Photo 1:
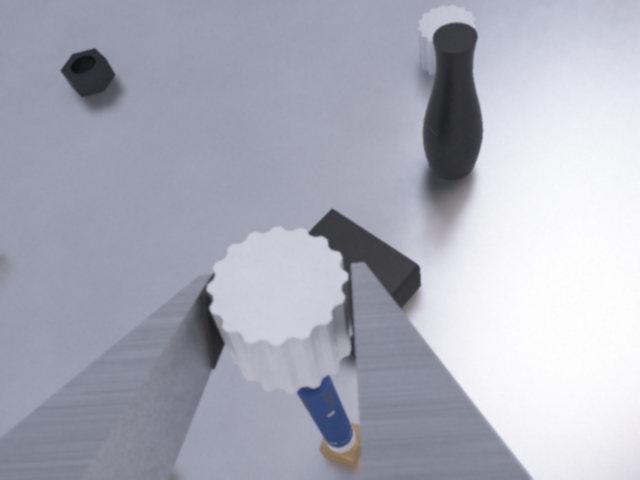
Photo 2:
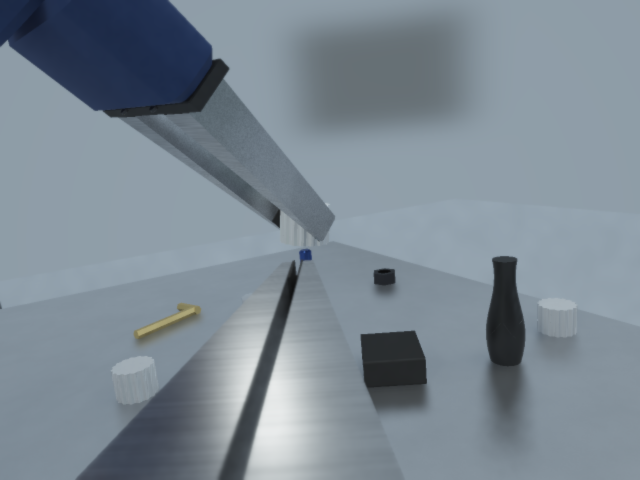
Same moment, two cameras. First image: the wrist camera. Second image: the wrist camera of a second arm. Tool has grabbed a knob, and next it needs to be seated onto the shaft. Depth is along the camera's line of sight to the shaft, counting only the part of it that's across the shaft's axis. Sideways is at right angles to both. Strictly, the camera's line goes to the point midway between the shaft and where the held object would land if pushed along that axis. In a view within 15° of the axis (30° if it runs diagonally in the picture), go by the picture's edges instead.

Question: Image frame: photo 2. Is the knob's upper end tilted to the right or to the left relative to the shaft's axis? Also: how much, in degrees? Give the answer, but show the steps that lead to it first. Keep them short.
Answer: Bottom at (304, 241)
10 mm back along its center line: (304, 225)
If it were straight, that would be at (302, 225)
The difference has a component of 1.9 px to the right
At about 1.6 px/mm, that's 1.9 / 1.6 = 1.2 mm
Its upper end leans asin(1.2 / 10) = 7° that way, so its bottom points to the left
Final answer: Right, 7°
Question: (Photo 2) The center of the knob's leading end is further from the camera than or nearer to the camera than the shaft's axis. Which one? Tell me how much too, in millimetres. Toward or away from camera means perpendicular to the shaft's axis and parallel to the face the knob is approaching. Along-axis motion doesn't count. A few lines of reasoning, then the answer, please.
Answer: Photo 2: bottom at (304, 241), shaft at (304, 249)
Photo 1: bottom at (291, 335), shaft at (291, 341)
Let g be the gap along the axis, d the offset away from photo 2's camera, and s the offset to the right in photo 2
s ≈ 0.2 mm
In photo 2 it looks 5.2 mm out along the axis: 0.98 g + 0.22 d = 5.2
In photo 1 it looks 1.5 mm out along the axis: 0.43 g + 0.81 d + 0.41 s = 1.5
Solving: g = 5.6 mm, d = -1.2 mm
Final answer: Nearer, 1.2 mm
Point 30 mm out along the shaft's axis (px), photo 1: (263, 288)
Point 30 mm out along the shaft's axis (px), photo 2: (300, 202)
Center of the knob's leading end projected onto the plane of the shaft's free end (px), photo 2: (305, 250)
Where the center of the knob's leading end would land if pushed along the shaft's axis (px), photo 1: (295, 343)
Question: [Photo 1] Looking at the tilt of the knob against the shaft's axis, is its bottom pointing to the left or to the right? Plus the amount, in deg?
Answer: Left, 6°
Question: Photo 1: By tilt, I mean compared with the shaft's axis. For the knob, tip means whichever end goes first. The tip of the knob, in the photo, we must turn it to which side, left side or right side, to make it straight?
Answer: right
